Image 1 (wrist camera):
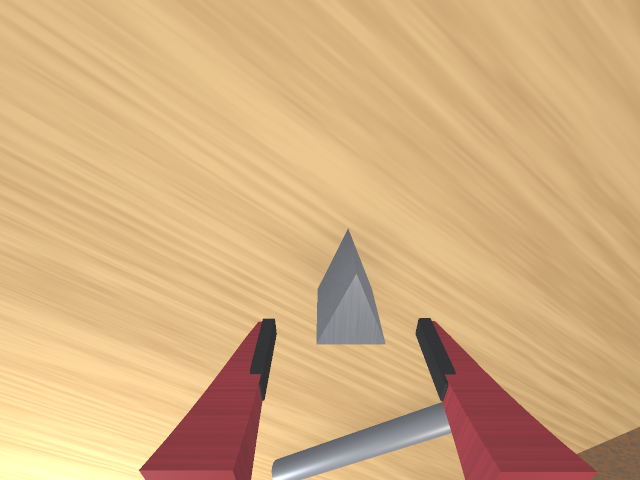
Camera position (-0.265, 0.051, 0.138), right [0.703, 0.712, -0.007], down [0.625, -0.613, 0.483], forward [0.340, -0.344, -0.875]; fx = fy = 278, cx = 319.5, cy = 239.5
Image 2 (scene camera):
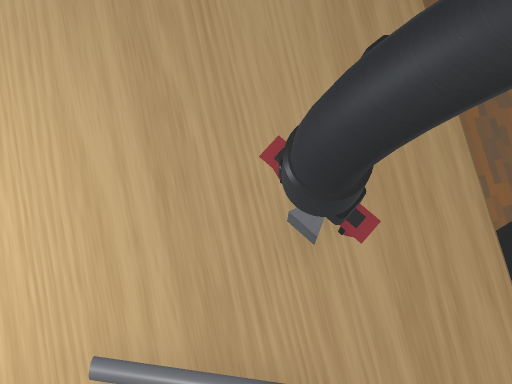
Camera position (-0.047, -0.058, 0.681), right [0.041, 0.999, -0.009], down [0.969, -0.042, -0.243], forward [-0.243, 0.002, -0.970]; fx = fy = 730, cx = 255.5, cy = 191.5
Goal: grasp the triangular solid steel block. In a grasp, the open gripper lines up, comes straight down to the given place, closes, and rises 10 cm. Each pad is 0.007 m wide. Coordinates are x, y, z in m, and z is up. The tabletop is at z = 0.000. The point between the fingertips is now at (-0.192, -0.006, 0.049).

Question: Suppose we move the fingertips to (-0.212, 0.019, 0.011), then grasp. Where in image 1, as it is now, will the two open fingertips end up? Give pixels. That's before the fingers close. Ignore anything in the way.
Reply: (288, 223) and (411, 222)

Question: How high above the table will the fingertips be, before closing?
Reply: 0.011 m

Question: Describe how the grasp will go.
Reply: The fingers miss it, and close on air.
